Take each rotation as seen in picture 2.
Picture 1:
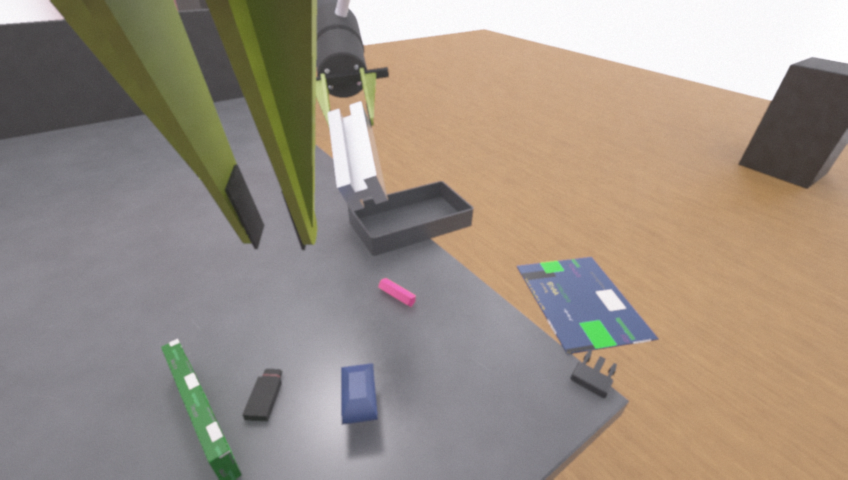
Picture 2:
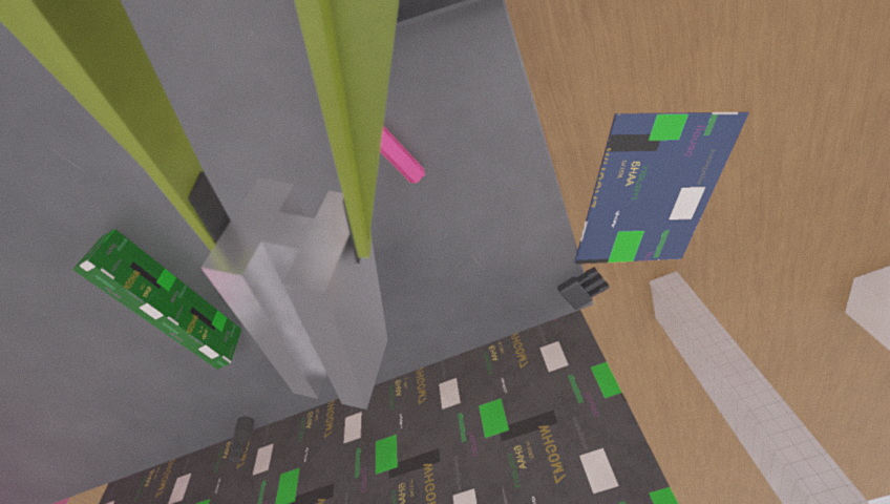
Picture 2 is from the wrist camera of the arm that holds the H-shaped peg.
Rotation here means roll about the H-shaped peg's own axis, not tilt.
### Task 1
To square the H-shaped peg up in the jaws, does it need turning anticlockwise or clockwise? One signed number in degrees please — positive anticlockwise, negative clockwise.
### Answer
12
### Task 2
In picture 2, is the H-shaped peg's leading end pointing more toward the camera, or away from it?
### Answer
Away
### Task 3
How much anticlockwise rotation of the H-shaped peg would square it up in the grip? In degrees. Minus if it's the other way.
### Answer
12
